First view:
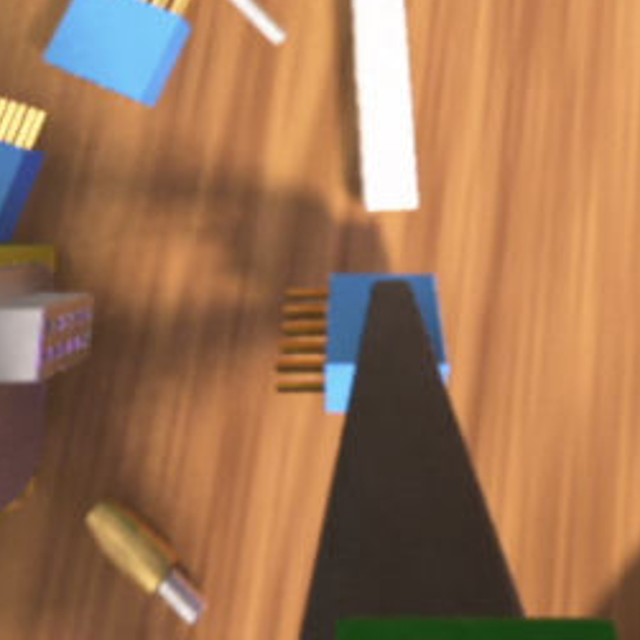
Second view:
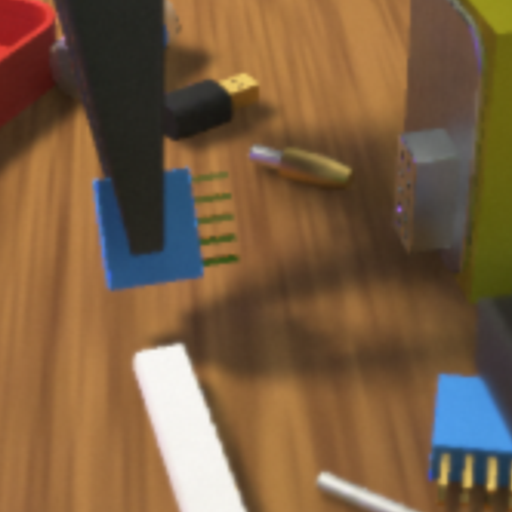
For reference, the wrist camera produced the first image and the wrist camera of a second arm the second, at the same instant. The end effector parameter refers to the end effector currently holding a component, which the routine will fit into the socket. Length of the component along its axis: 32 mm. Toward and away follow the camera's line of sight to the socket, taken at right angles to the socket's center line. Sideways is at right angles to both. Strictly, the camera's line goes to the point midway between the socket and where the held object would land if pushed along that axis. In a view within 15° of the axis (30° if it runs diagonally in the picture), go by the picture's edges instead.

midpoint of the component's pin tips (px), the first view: [282, 338]
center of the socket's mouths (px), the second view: [403, 194]
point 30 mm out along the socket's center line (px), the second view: [286, 212]
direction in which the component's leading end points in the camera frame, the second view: [0.99, -0.14, 0.09]
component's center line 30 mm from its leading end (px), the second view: [108, 233]
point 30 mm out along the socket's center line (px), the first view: [215, 333]
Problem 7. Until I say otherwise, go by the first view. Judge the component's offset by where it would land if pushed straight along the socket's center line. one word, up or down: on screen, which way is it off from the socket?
down
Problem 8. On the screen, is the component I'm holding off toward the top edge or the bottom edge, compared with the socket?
bottom
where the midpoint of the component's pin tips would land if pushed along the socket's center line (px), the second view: [402, 191]
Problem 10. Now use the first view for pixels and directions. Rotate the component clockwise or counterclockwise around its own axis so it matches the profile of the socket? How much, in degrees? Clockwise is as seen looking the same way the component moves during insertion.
clockwise, 33 deg
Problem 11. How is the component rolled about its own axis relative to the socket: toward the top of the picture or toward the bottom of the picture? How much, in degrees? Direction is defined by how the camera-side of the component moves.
down, 33 deg
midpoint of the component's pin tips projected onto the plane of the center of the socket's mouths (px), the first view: [67, 338]
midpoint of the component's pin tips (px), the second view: [231, 216]
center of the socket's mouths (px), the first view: [68, 333]
